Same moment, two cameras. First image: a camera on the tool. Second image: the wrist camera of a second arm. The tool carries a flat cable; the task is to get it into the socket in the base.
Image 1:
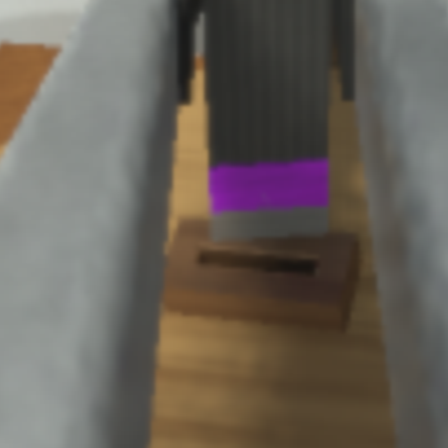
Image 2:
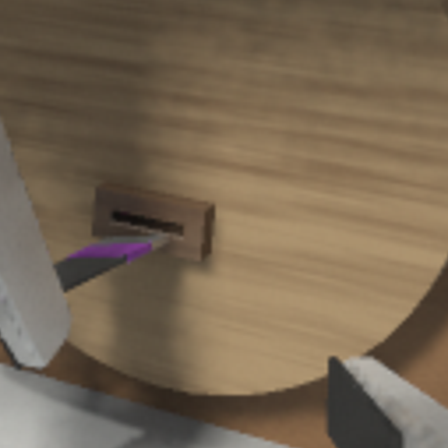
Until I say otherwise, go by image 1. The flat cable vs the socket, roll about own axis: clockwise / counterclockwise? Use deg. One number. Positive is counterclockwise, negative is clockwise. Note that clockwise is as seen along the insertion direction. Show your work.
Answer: Across its tip, its midline runs from x=211, y=235 to x=327, y=228
Matched to the socket, that would run from x=213, y=221 to x=326, y=243
So it's rolled about 17° counterclockwise
=> 17

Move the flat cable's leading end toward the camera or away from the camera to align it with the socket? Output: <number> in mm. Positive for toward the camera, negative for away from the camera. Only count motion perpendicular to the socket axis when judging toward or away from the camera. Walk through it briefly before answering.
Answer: Image 1: tip at x=269, y=232, socket at x=256, y=259
Image 2: tip at x=137, y=239, socket at x=146, y=224
Let g be the gap along the axis, d the offset away from image 1's camera, and s the offset to the right in image 1
s ≈ 1.8 mm
In image 1 it looks 1.9 mm out along the axis: 0.6 g + 0.8 d - 0.01 s = 1.9
In image 2 it looks 1.2 mm across the axis (down is positive): 0.98 d - 0.21 s = 1.2
Solving: g = 1.0 mm, d = 1.6 mm
=> 1.6

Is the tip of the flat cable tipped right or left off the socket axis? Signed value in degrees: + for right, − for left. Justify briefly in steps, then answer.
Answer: Tip at x=269, y=232
20 mm back along its center line: x=266, y=81
If it were straight, that would be at x=225, y=86
The difference has a component of 40.9 px right
At about 12.09 px/mm, that's 40.9 / 12.09 = 3.4 mm
Its tail end leans asin(3.4 / 20) = 10° that way, so its tip points left
=> -10
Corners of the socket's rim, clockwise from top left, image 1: x=201, y=246, x=317, y=257, x=313, y=273, x=197, y=261
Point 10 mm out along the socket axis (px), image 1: x=234, y=190
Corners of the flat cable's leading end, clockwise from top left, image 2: x=106, y=237, x=167, y=234, x=168, y=242, x=108, y=244
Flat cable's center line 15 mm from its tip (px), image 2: x=74, y=270
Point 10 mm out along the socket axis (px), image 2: x=117, y=242
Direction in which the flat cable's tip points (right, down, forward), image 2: [0.63, -0.23, 0.74]
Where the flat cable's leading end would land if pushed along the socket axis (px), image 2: x=140, y=238
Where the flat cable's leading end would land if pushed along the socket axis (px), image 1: x=271, y=238

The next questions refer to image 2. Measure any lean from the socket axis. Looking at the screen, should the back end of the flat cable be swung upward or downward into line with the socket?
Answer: upward

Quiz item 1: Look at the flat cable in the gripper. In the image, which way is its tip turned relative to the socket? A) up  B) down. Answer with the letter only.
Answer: A
